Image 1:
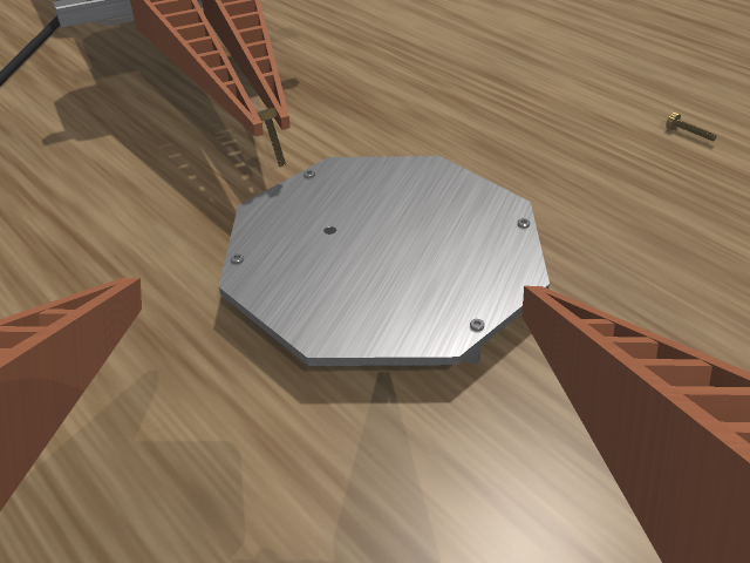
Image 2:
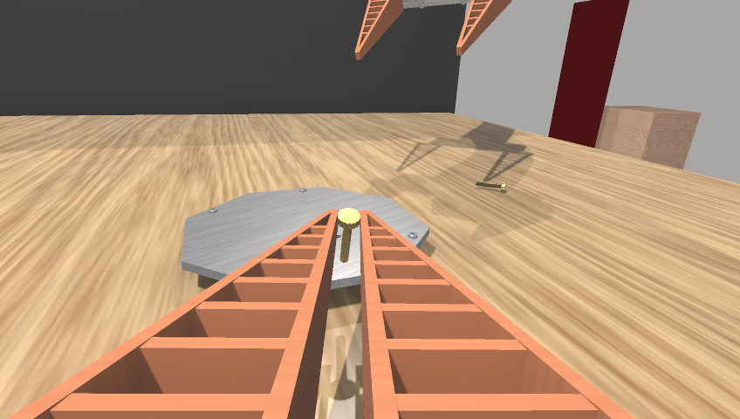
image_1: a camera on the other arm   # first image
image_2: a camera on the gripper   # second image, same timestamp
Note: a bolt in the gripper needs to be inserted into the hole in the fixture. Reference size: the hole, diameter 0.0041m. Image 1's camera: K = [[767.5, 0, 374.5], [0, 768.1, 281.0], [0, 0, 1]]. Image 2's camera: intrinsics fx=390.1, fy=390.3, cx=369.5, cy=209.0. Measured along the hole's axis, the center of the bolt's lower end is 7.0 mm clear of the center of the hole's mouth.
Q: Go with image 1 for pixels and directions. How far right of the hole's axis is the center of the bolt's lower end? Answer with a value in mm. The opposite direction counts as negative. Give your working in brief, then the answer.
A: Tip at (282, 165), hole at (330, 230)
Gap along the axis ≈ 7.0 mm
Pushed straight in, it lands at (284, 181)
Its miss has a component of 40.4 px left
Scale that way ≈ 2.83 px/mm
Offset = 40.4 / 2.83 = 14.3 mm
Final answer: -14.3

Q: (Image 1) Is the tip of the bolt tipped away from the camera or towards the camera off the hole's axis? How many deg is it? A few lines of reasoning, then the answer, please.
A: If it were straight, the bolt would be seen about 57° from end-on
It's seen about 76° from end-on
Its rear end leans 76 - 57 = 19° away from the camera, so its tip points towards the camera
Final answer: 19° towards

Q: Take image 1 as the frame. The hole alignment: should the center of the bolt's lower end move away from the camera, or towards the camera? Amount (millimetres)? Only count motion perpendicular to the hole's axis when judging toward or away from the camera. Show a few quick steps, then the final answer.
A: Image 1: tip at (282, 165), hole at (330, 230)
Image 2: tip at (343, 259), hole at (336, 236)
Let g be the gap along the axis, d the offset away from image 1's camera, and s the offset to the right in image 1
s ≈ -14.3 mm
In image 1 it looks 24.6 mm out along the axis: 0.79 g + 0.62 d + 0.02 s = 24.6
In image 2 it looks -7.9 mm out along the axis: 0.91 g - 0.39 d + 0.14 s = -7.9
Solving: g = 6.9 mm, d = 31.3 mm
Final answer: 31.3 mm towards

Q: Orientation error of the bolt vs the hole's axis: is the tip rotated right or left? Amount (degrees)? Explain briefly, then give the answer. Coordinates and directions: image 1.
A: Tip at (282, 165)
20 mm back along its center line: (265, 111)
If it were straight, that would be at (276, 116)
The difference has a component of 10.5 px left
At about 2.89 px/mm, that's 10.5 / 2.89 = 3.6 mm
Its rear end leans asin(3.6 / 20) = 10° that way, so its tip points right
Final answer: 10° right
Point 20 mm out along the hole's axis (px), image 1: (326, 181)
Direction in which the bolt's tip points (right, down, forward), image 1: [0.24, 0.88, 0.40]
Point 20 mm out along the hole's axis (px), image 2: (336, 191)
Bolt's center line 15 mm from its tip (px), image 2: (347, 228)
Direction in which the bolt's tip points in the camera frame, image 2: [-0.12, 0.74, 0.66]
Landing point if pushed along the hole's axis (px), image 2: (343, 277)

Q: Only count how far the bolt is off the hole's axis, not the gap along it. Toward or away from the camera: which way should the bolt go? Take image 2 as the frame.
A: Away from the camera

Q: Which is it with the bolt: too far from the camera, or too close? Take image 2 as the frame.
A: Too close to the camera, 34.4 mm.
